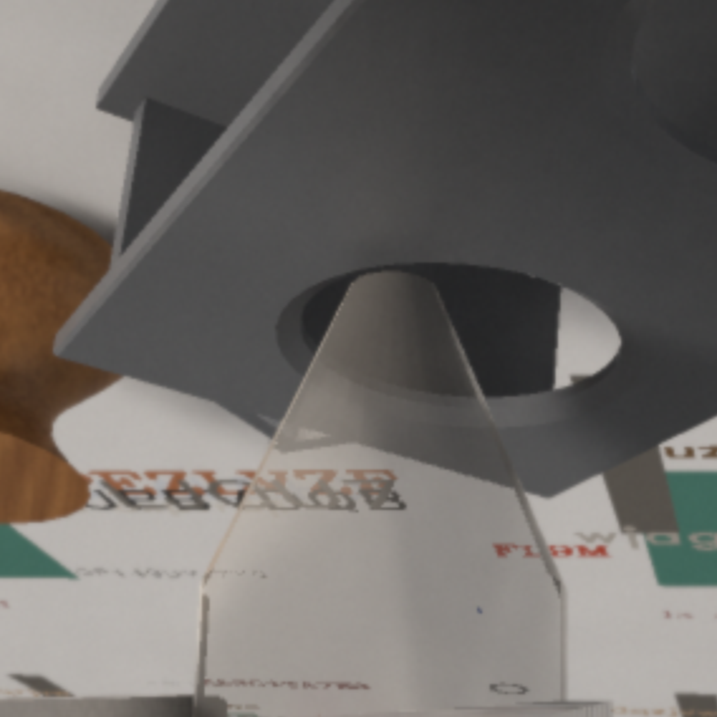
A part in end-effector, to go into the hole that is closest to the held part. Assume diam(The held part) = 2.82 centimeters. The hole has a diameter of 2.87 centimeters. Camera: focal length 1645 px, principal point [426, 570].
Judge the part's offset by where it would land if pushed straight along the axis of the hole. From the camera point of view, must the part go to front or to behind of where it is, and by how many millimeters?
To behind, 13.4 mm
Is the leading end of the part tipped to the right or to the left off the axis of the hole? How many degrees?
left, 4 degrees
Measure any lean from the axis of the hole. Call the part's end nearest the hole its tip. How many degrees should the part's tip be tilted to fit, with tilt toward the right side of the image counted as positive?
4°
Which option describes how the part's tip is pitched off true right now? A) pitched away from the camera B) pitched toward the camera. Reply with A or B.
B
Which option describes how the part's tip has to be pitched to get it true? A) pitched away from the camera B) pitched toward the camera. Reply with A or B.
A
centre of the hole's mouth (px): [458, 353]
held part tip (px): [393, 290]
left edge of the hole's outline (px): [298, 338]
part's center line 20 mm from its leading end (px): [386, 527]
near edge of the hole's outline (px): [469, 276]
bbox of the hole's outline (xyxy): [298, 275, 620, 419]
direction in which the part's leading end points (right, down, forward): [0.02, -0.97, 0.25]
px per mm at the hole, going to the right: 11.2
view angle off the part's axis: 66 degrees
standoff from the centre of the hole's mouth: 0.0014 m
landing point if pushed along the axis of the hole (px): [394, 275]
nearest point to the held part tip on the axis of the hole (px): [457, 367]
